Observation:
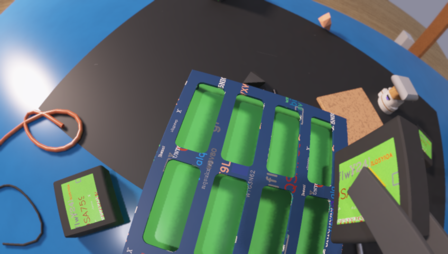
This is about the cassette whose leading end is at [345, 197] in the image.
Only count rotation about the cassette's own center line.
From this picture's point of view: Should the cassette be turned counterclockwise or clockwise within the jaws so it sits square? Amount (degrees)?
0 degrees

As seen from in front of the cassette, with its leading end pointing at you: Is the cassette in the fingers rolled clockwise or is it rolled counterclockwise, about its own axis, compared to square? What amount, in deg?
0 degrees

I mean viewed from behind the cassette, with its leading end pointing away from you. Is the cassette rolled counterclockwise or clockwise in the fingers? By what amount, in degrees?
0 degrees
